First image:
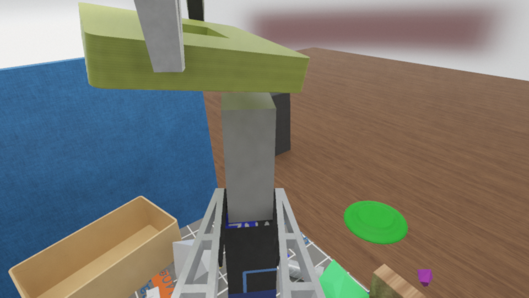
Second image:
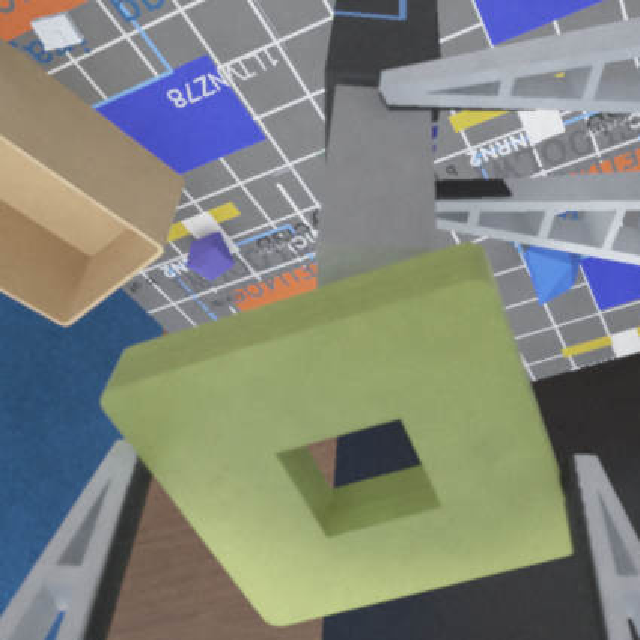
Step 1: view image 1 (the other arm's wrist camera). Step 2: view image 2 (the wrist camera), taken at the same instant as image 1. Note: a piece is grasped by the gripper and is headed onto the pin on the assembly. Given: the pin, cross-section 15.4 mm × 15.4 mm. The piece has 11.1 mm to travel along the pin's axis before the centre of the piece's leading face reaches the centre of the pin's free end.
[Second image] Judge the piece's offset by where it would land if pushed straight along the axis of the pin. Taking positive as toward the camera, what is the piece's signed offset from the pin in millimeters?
-17 mm

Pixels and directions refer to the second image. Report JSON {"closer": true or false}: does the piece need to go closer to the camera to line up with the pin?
{"closer": true}

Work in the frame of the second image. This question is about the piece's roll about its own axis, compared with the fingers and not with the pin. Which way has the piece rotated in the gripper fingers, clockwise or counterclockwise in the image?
Counterclockwise

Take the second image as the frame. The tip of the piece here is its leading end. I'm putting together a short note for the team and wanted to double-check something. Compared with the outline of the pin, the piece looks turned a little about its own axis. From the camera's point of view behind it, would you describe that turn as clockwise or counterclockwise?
Counterclockwise

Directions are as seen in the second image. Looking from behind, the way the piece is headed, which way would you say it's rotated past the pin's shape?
Counterclockwise.

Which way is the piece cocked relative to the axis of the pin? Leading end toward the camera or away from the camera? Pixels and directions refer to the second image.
away

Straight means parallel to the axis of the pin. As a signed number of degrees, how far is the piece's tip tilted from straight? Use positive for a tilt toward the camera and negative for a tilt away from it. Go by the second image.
-10.4°
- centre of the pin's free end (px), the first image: (247, 100)
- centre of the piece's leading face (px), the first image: (186, 62)
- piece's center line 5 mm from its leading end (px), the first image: (187, 44)
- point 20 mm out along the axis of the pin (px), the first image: (245, 28)
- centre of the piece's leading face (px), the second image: (364, 434)
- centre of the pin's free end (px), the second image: (374, 291)
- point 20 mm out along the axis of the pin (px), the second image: (369, 406)
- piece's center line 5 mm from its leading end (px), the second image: (362, 459)
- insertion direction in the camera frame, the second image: [-0.03, -0.71, 0.70]
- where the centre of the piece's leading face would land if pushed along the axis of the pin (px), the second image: (366, 374)
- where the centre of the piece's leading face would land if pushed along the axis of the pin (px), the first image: (191, 101)

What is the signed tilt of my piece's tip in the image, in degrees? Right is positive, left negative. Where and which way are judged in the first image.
-10.4°
